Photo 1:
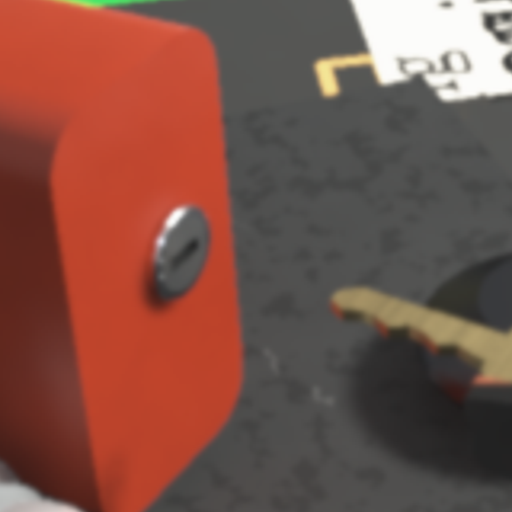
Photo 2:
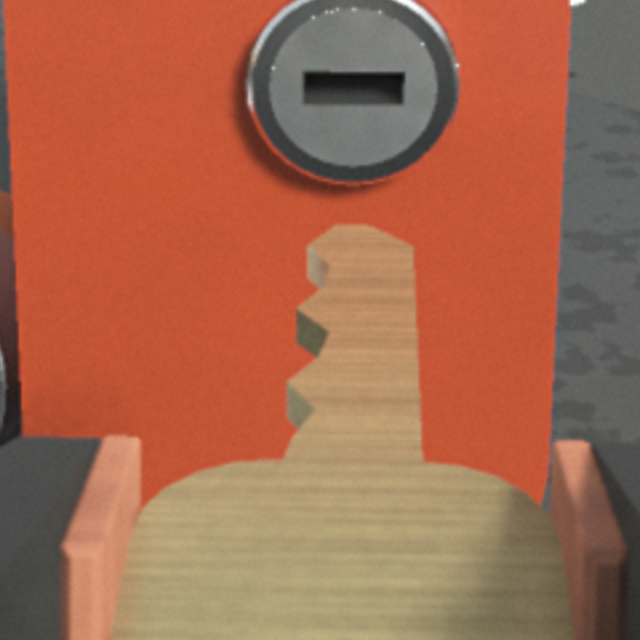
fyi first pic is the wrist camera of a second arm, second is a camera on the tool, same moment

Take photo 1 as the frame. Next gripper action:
It's lined up and straight, so push it straight in.
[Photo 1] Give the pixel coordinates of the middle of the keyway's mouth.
[184, 254]
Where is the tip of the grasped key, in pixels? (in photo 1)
[335, 300]
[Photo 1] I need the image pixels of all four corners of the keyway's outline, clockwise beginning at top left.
[170, 259], [196, 235], [198, 249], [171, 273]
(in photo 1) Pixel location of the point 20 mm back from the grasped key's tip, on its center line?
[441, 336]
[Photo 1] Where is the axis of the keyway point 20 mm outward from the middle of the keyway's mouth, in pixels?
[280, 284]
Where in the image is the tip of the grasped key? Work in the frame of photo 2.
[353, 242]
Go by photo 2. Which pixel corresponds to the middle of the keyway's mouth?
[353, 88]
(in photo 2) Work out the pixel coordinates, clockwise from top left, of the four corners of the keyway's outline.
[302, 70], [404, 72], [404, 105], [302, 104]
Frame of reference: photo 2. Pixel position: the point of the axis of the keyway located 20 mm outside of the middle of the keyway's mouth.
[352, 182]
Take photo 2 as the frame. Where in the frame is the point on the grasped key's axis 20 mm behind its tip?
[349, 393]
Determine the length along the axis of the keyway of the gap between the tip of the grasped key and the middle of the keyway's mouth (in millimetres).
30.9 mm
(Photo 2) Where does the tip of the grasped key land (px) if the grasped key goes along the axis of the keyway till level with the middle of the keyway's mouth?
[354, 85]
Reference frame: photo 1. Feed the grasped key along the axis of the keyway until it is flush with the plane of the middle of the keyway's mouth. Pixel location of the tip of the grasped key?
[184, 252]
